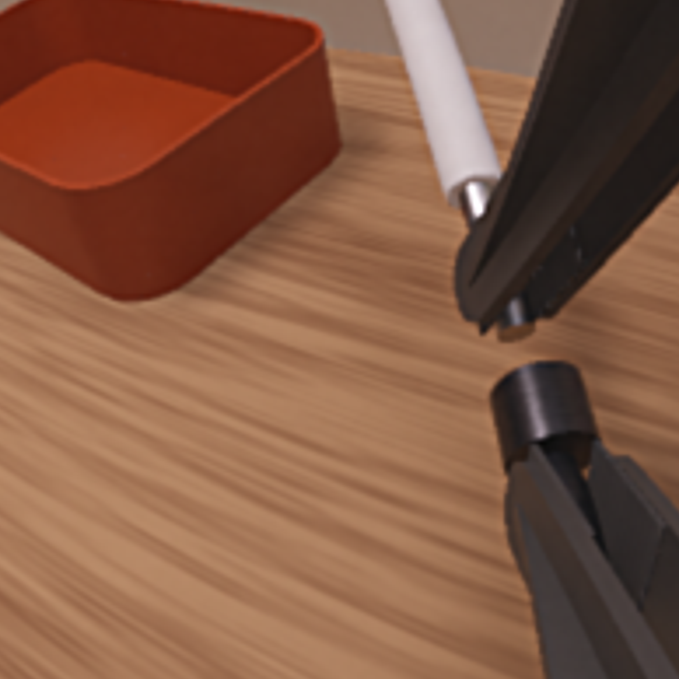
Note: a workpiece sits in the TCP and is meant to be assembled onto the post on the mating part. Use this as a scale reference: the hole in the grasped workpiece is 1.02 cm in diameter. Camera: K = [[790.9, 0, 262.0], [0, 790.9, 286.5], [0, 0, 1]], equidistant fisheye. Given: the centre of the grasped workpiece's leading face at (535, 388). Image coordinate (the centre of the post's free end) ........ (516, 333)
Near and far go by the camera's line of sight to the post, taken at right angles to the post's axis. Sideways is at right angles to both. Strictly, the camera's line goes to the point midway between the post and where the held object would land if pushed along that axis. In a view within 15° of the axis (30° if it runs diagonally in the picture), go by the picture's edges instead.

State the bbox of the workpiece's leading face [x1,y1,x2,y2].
[488, 358, 582, 416]
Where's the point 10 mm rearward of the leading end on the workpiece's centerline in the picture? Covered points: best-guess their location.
(546, 428)
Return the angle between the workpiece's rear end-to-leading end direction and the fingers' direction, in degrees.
30
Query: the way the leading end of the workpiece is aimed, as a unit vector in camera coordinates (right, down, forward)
[-0.01, -0.73, 0.68]
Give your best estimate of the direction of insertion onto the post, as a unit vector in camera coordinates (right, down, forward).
[-0.10, -0.86, 0.49]
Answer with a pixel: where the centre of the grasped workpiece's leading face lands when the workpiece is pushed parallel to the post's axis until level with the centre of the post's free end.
(519, 328)
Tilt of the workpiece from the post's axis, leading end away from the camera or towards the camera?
away
